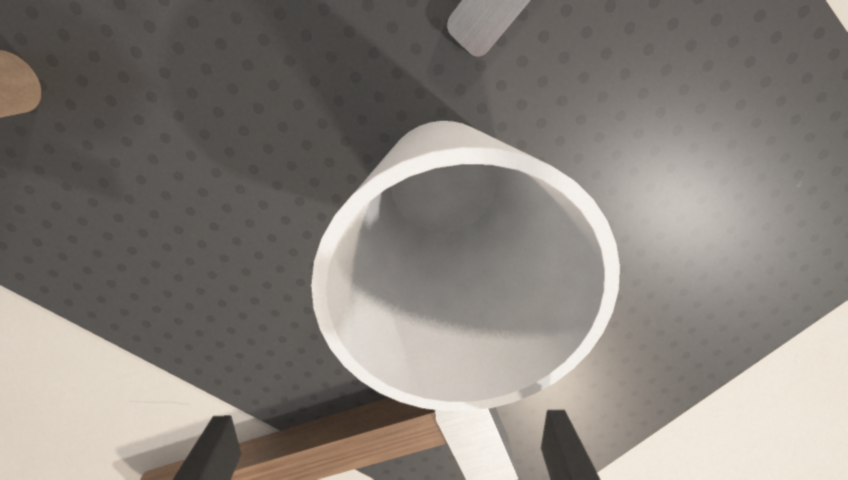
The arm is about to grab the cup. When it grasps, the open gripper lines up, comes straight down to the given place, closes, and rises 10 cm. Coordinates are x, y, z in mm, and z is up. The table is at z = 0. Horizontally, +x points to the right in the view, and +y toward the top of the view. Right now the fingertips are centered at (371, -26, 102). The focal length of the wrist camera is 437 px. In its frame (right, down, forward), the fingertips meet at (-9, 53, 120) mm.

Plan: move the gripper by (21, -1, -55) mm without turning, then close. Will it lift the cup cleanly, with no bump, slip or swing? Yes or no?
No

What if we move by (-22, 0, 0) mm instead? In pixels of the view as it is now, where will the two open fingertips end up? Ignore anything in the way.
(153, 436) and (462, 431)

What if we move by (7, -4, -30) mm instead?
(292, 371) and (538, 367)

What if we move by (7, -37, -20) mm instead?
(297, 461) and (535, 456)

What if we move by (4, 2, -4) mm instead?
(253, 418) and (554, 413)
